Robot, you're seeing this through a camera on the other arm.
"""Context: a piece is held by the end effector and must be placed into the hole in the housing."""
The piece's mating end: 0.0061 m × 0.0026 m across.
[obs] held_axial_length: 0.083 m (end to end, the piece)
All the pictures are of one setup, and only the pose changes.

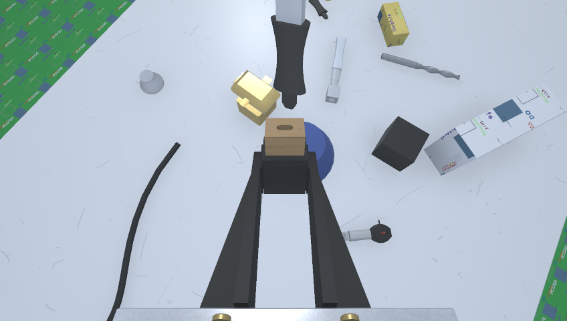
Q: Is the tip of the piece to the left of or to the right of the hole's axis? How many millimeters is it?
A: Right, 1.7 mm
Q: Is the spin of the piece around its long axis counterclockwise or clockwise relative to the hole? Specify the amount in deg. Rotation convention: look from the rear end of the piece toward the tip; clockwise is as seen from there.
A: Clockwise, 23°
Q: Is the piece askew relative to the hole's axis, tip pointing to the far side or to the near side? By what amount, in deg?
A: Far side, 7°
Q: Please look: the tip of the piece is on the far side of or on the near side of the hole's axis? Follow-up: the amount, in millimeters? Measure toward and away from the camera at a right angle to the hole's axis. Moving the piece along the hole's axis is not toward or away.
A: Near side, 0.7 mm
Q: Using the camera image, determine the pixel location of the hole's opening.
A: [284, 127]

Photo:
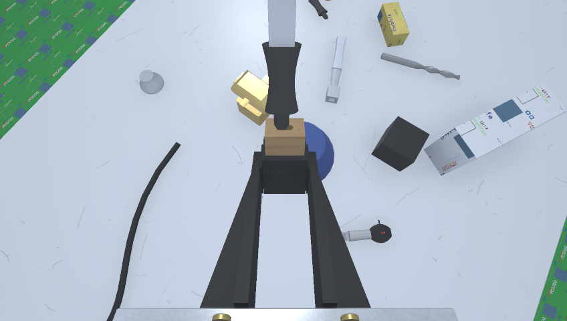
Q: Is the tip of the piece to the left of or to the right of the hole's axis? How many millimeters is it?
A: Left, 1.4 mm
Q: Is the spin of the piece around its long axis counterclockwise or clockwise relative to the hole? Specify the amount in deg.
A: Counterclockwise, 1°
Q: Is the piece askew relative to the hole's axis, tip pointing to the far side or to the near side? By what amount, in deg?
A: 0°
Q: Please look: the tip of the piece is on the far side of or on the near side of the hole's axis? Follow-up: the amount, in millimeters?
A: Near side, 4.4 mm
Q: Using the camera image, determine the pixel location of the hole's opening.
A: [284, 127]

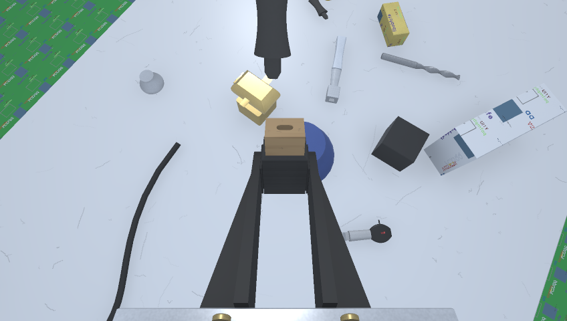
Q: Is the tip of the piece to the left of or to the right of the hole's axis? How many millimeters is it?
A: Left, 4.5 mm
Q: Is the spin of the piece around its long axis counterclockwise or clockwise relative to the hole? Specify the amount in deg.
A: Clockwise, 4°
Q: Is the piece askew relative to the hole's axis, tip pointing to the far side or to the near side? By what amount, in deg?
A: 0°
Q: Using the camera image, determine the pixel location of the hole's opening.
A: [284, 127]

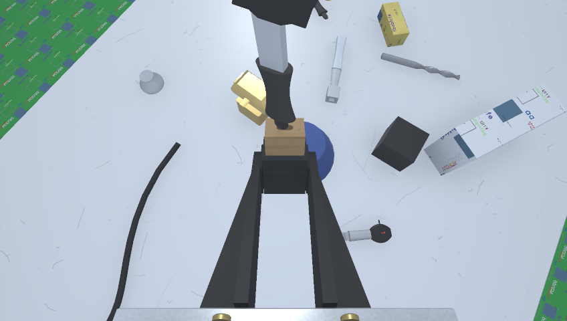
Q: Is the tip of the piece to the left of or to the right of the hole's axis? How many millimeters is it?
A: Left, 1.2 mm
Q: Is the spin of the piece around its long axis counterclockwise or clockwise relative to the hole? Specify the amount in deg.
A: Clockwise, 29°
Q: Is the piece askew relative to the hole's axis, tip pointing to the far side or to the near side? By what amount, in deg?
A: Far side, 19°
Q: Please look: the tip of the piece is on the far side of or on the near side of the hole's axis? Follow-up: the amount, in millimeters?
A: Near side, 2.1 mm
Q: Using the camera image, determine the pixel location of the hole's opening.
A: [284, 127]

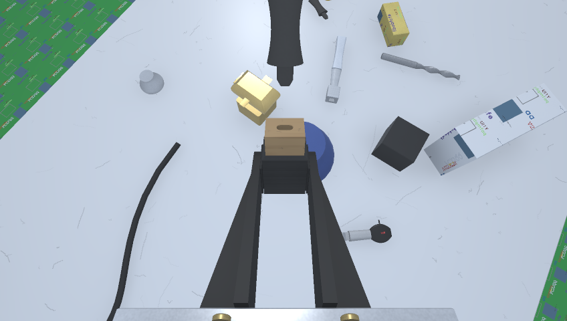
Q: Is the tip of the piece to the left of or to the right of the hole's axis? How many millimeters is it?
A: 0.0 mm
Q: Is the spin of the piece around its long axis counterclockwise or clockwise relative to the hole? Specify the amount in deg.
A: 0°
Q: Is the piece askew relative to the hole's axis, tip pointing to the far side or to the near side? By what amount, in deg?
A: 0°
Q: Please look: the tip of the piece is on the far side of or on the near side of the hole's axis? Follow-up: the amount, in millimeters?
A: 0.0 mm
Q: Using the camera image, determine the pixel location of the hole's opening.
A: [284, 127]

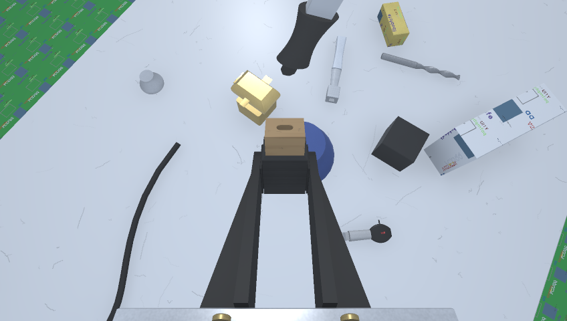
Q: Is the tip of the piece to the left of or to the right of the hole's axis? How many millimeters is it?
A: Right, 0.5 mm
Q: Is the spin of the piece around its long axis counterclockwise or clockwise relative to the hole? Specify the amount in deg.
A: Counterclockwise, 2°
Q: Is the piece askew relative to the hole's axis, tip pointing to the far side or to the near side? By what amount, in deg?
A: Far side, 30°
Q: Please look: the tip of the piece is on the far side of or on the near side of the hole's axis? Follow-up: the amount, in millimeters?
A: Far side, 11.0 mm
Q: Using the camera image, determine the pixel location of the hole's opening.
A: [284, 127]
